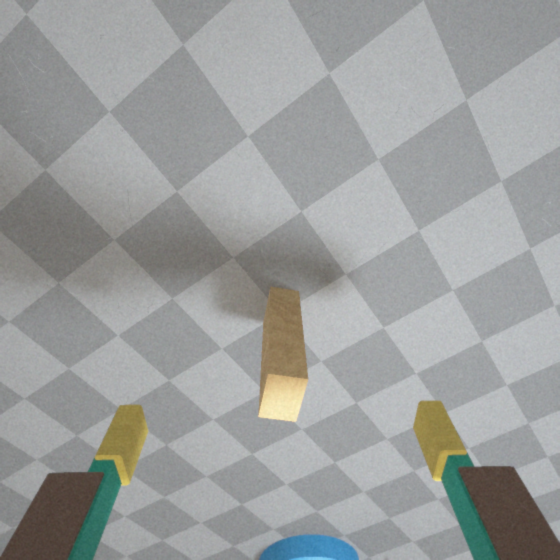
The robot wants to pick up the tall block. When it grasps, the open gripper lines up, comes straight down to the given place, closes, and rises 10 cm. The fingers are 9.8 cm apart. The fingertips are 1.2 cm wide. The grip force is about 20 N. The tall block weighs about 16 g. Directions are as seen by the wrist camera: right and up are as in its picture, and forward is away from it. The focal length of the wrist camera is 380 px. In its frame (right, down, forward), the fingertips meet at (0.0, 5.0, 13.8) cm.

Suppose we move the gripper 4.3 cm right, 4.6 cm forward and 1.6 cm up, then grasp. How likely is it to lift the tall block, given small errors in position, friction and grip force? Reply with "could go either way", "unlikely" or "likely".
unlikely

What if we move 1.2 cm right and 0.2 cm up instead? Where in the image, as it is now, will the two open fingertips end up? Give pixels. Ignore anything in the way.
(179, 412) and (448, 408)

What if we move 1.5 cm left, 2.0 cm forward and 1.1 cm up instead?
(127, 373) and (362, 370)
